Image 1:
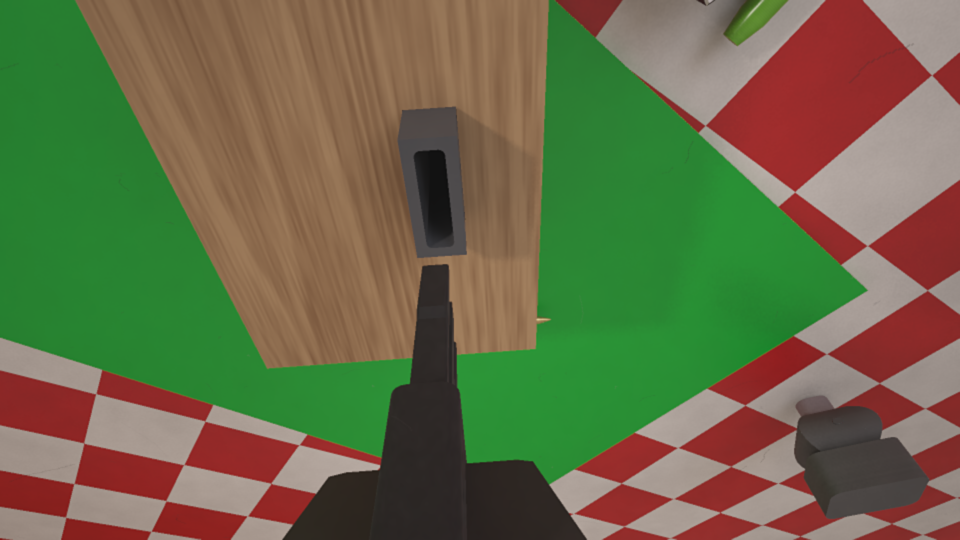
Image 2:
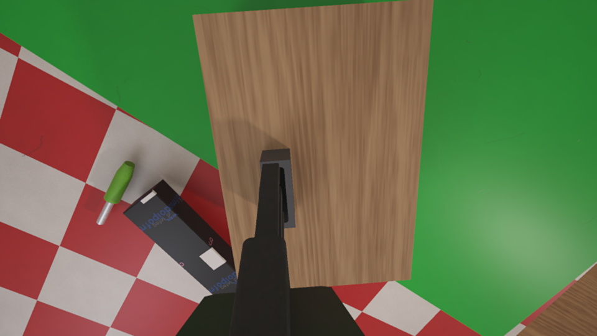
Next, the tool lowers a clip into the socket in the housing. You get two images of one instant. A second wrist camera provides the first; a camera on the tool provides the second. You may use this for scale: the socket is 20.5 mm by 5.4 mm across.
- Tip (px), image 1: (440, 310)
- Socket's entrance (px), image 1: (435, 202)
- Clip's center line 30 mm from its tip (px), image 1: (434, 462)
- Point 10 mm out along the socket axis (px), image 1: (434, 235)
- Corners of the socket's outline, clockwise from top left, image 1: (412, 151), (444, 149), (454, 246), (427, 248)
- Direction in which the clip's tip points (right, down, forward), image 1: [-0.05, -0.51, 0.86]
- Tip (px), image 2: (273, 191)
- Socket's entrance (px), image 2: (278, 196)
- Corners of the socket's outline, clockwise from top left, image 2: (267, 168), (284, 166), (288, 222), (273, 223)
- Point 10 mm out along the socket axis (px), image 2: (277, 210)
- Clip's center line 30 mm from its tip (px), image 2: (270, 286)
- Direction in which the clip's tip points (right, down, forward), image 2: [-0.05, -0.51, 0.86]
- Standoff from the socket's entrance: 17.5 mm
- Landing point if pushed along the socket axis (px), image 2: (275, 168)
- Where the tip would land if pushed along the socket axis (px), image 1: (441, 246)
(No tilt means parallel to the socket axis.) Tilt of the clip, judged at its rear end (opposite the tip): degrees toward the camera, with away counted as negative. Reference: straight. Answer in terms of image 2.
-10°
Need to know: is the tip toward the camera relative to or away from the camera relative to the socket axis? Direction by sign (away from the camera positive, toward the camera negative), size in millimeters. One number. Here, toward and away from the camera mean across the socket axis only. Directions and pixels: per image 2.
-9.8
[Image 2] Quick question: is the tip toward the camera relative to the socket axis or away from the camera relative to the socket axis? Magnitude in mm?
Toward, 9.8 mm
